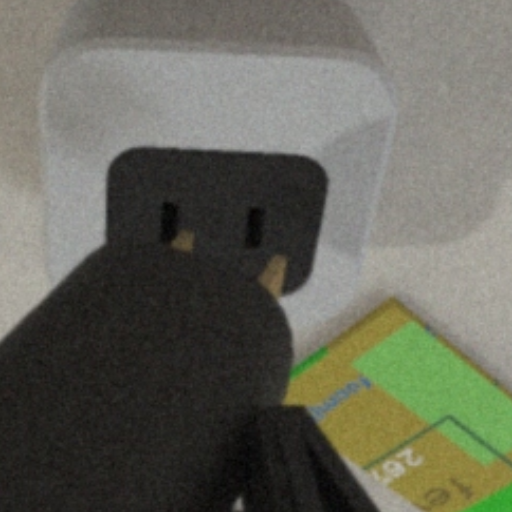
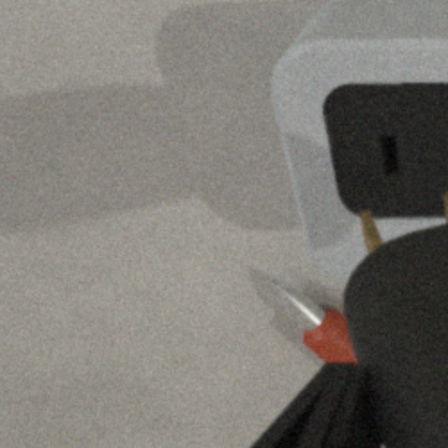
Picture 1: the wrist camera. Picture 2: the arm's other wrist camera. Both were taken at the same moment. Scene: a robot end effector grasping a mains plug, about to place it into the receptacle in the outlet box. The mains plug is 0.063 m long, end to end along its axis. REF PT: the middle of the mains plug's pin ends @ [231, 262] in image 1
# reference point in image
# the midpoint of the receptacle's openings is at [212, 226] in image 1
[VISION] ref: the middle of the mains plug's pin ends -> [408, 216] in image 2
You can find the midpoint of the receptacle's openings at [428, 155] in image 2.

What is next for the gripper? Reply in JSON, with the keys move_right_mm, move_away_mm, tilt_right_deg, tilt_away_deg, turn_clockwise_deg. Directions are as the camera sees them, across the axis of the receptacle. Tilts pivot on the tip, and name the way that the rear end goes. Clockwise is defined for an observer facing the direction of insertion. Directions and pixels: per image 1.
{"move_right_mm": -2.3, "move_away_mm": 2.9, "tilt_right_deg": 22, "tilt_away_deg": 7, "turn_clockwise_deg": 0}
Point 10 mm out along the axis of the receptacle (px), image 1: [214, 265]
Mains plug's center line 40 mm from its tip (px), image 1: [92, 458]
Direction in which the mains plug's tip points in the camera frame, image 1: [0.44, -0.43, 0.79]
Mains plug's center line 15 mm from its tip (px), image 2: [438, 277]
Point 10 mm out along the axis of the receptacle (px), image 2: [421, 186]
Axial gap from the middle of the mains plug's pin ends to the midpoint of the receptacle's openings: 13.6 mm
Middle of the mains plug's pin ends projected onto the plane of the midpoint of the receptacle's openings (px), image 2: [419, 171]
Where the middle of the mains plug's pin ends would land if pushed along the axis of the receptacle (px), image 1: [226, 208]
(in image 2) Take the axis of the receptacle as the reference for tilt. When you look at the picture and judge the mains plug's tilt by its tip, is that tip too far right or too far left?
The tip is too far left.
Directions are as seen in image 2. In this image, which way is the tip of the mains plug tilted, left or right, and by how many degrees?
Left, 23 degrees
